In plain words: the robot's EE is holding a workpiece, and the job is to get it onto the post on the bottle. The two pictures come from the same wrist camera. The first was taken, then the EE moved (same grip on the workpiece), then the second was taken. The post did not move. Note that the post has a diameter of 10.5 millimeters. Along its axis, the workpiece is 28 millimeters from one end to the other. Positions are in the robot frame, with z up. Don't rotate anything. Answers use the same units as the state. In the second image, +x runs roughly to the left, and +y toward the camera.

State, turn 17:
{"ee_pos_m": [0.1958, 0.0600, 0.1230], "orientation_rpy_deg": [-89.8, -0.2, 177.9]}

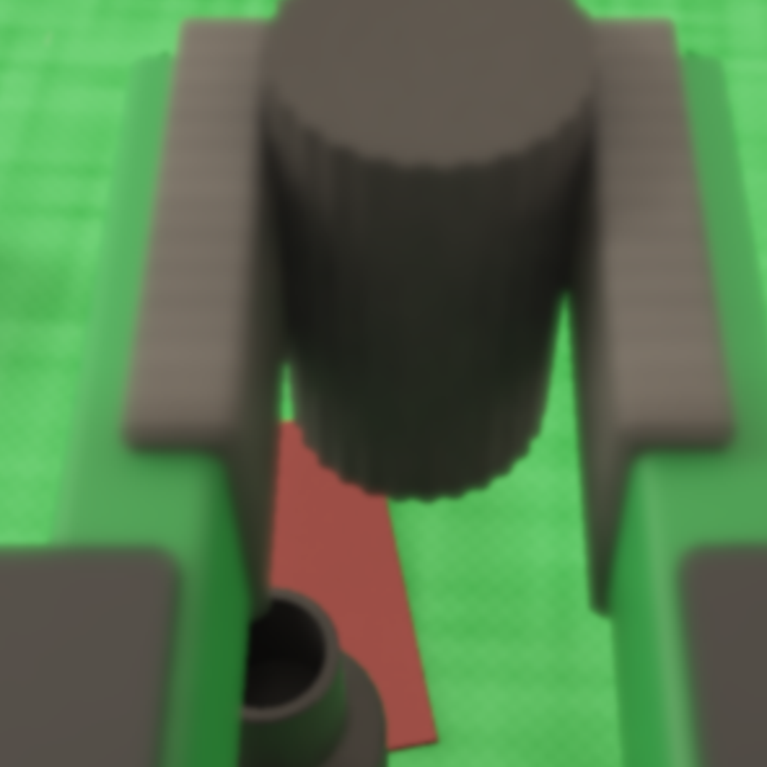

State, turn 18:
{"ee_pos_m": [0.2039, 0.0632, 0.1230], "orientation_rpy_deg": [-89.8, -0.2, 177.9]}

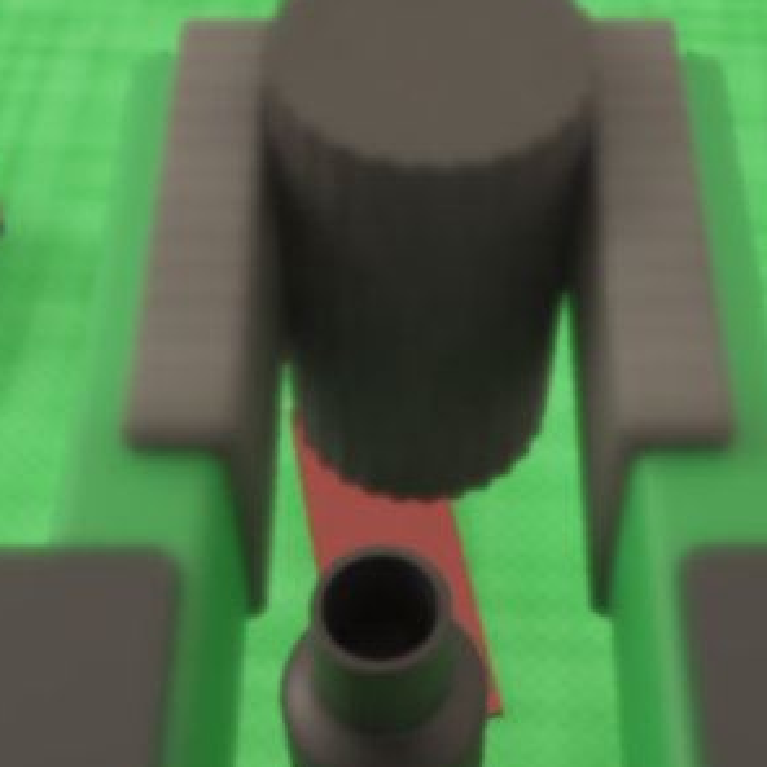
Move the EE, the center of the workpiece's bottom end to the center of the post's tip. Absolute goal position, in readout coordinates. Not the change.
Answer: [0.2068, 0.0644, 0.0983]
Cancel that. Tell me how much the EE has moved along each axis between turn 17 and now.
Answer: [0.0081, 0.0032, 0.0000]
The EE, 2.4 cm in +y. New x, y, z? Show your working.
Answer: Now at [0.2039, 0.0632, 0.1230]
Move by [0.0000, 0.0240, 0.0000]
x: 0.2039 + 0.0000 = 0.2039
y: 0.0632 + 0.0240 = 0.0872
z: 0.1230 + 0.0000 = 0.1230
Answer: [0.2039, 0.0872, 0.1230]
